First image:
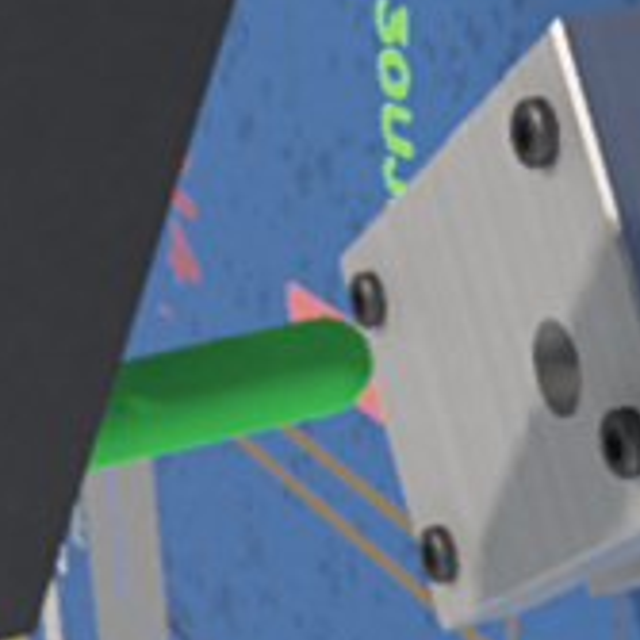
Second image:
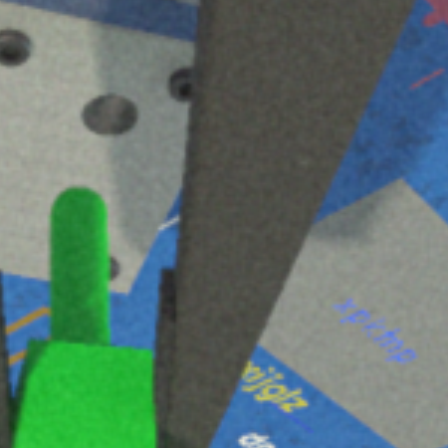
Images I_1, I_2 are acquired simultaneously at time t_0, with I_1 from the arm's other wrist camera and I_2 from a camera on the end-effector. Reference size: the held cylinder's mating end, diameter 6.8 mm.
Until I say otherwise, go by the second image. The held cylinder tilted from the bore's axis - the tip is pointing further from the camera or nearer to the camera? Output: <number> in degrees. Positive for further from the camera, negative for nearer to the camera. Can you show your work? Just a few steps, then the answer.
Tip at (78, 192)
30 mm back along its center line: (80, 415)
If it were straight, that would be at (80, 406)
The difference has a component of 10.1 px further from the camera
At about 5.08 px/mm, that's 10.1 / 5.08 = 2.0 mm
Its back end leans asin(2.0 / 30) = 4° that way, so its tip points nearer to the camera
Final answer: -4

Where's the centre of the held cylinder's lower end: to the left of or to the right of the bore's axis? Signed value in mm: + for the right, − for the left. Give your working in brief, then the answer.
Tip at (78, 192), bore at (109, 115)
Gap along the axis ≈ 12.5 mm
Pushed straight in, it lands at (78, 114)
Its miss has a component of 31.8 px to the left
Scale that way ≈ 8.21 px/mm
Offset = 31.8 / 8.21 = 3.9 mm
Final answer: -3.9

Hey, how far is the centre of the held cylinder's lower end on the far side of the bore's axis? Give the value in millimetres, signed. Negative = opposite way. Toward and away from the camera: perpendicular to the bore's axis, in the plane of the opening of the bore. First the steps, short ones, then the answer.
The second image: tip at (78, 192), bore at (109, 115)
The first image: tip at (369, 353), bore at (556, 368)
Let g be the gap along the axis, d the offset away from the second image's camera, and s the offset to the right in the second image
s ≈ -3.9 mm
In the second image it looks 8.6 mm out along the axis: 0.71 g + 0.7 d + 0.01 s = 8.6
In the first image it looks 11.9 mm out along the axis: 0.9 g + 0.38 d - 0.2 s = 11.9
Solving: g = 12.5 mm, d = -0.3 mm
Final answer: -0.3
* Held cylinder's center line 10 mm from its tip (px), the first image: (229, 386)
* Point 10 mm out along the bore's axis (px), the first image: (421, 396)
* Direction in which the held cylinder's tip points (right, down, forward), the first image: [0.97, -0.23, 0.10]
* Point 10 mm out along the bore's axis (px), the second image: (111, 178)
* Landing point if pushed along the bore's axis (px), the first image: (537, 319)

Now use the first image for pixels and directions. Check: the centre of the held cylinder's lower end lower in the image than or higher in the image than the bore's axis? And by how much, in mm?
3.6 mm higher
